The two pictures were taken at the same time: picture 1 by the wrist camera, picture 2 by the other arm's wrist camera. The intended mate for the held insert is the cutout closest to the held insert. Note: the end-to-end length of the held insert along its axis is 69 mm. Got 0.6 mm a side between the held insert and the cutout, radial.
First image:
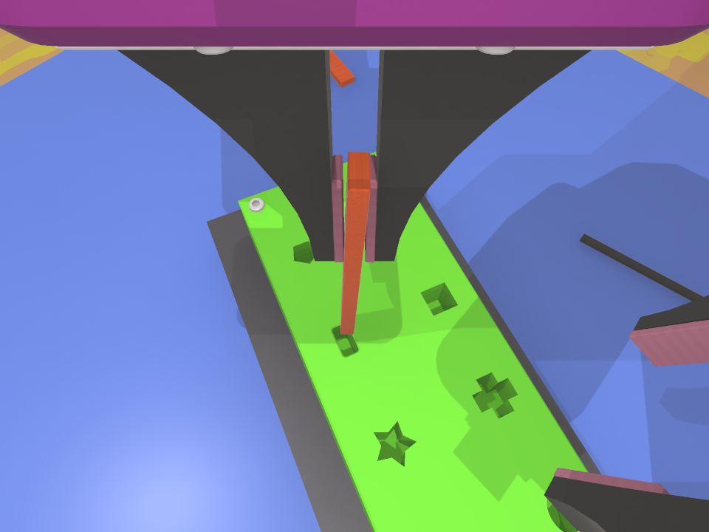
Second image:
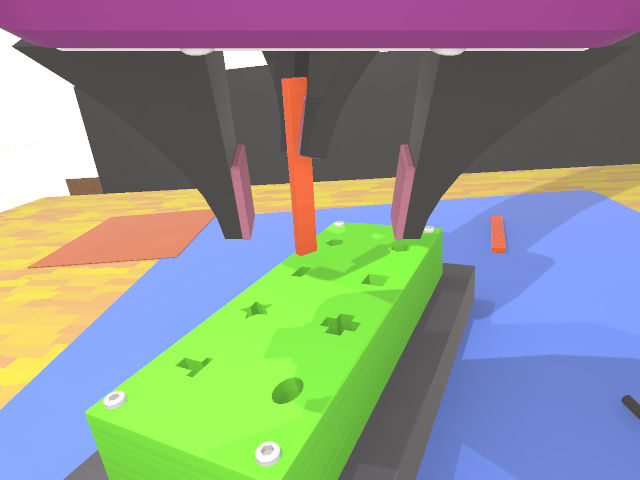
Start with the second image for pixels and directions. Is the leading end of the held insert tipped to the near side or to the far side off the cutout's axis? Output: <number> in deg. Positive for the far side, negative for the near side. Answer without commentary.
1
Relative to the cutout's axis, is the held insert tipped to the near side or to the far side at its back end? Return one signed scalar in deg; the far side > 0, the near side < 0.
-1
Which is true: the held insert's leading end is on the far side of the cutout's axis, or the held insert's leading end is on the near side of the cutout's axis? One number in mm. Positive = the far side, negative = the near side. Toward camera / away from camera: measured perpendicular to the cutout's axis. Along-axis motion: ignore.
1.2
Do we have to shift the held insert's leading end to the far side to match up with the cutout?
No
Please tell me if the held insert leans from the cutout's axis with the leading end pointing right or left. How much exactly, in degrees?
2° left
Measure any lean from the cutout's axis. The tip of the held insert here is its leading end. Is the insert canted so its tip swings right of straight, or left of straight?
Left
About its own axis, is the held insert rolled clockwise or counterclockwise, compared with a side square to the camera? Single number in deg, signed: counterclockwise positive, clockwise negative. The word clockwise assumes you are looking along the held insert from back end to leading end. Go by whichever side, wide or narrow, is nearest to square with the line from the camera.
36
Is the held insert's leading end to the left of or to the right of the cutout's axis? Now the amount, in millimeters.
3.1 mm right
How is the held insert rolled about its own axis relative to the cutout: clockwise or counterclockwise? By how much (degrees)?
24° clockwise
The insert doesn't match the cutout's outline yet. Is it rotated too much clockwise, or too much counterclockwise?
It's rotated too much clockwise.
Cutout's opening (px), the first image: (345, 339)
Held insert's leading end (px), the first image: (347, 320)
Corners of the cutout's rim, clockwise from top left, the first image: (331, 328), (346, 322), (359, 350), (344, 357)
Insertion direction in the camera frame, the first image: [0.00, 0.46, 0.89]
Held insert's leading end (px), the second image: (306, 252)
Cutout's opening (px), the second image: (301, 270)
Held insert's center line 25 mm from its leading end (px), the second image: (302, 195)
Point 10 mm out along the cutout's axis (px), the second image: (298, 249)
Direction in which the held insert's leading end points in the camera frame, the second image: [0.05, 0.93, 0.37]
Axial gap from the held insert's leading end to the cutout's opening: 7.7 mm
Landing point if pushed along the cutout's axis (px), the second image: (308, 268)
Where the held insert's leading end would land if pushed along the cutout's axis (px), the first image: (347, 329)
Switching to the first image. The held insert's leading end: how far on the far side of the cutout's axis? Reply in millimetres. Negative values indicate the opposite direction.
3.2
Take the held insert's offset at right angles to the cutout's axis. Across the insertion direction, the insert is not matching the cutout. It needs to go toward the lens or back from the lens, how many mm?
Toward the lens, 3.2 mm.
